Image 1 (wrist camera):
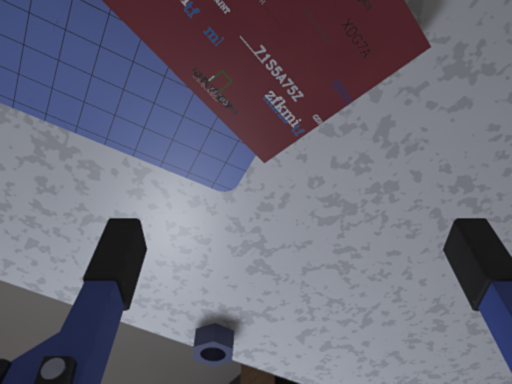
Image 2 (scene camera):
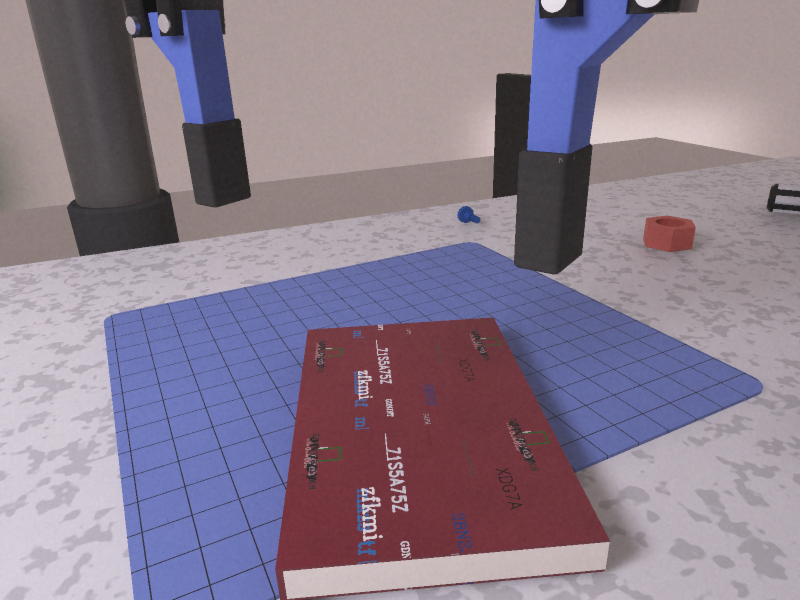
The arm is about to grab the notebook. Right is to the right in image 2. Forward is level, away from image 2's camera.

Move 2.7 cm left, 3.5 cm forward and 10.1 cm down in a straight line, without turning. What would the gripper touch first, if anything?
The notebook
